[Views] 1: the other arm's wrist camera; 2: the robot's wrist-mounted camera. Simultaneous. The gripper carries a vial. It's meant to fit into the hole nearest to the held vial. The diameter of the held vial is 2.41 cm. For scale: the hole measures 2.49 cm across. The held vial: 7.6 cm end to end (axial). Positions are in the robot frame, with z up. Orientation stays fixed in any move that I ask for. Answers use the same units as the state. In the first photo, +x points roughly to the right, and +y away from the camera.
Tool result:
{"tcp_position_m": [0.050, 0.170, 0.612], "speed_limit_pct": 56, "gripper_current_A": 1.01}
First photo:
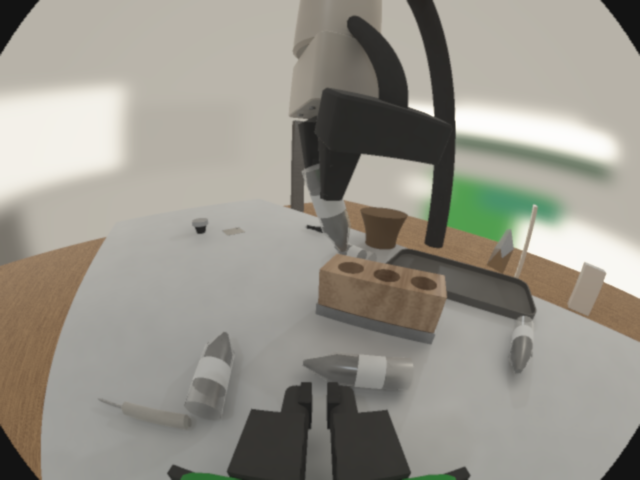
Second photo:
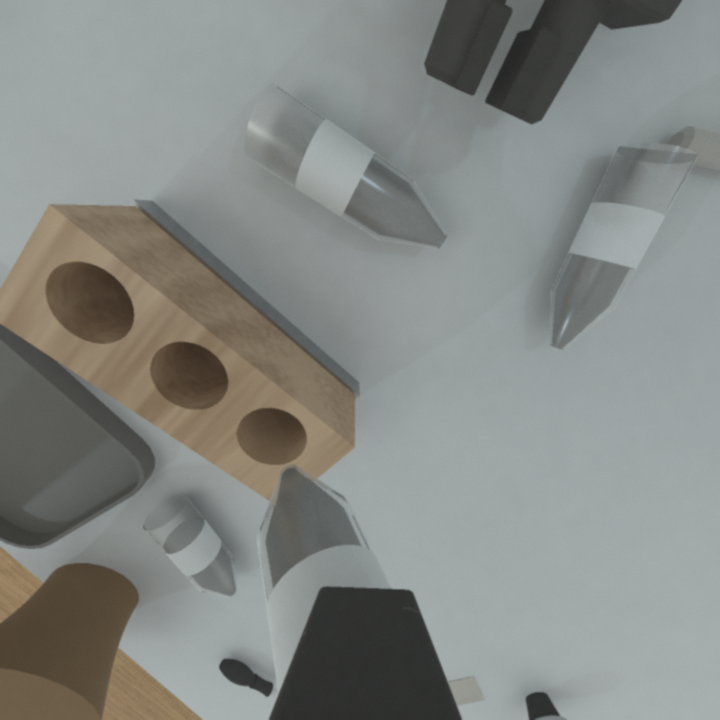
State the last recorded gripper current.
1.01 A
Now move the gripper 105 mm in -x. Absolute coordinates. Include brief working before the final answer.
Now at [0.050, 0.170, 0.612]
Move by [-0.105, 0.000, 0.000]
x: 0.050 - 0.105 = -0.055
y: 0.170 + 0.000 = 0.170
z: 0.612 + 0.000 = 0.612
Answer: [-0.055, 0.170, 0.612]
